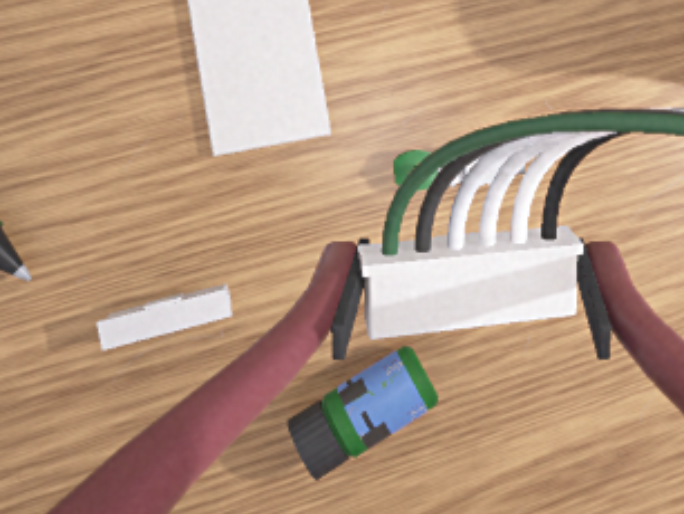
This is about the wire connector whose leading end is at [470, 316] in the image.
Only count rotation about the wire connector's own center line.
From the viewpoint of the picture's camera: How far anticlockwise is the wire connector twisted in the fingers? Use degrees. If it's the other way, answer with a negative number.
13.2
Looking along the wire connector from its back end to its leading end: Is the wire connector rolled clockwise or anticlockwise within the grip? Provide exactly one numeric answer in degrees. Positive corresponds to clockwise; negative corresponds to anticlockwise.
-13.2
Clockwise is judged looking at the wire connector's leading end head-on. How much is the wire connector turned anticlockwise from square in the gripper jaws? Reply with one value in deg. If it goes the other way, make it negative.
-13.2
